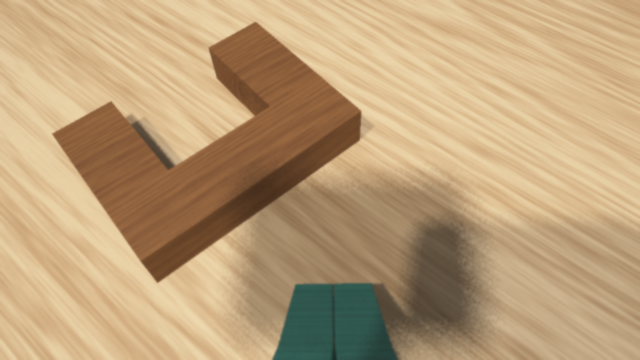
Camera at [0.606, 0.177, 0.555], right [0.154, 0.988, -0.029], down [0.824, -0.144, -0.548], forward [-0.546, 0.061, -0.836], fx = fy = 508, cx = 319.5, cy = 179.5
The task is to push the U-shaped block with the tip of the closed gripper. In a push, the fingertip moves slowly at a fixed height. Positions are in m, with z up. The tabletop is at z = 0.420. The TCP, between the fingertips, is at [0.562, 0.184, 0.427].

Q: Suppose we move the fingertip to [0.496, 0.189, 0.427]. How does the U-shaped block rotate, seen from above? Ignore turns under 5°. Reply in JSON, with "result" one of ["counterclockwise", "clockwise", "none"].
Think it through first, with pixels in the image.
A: The push goes from [333, 305] to [315, 111].
In the image, it goes mostly up.
The center of mass is at [220, 145].
The push's line passes right of the center of mass.
Pushing up, right of the center of mass, turns it counterclockwise.
Answer: {"result": "counterclockwise"}
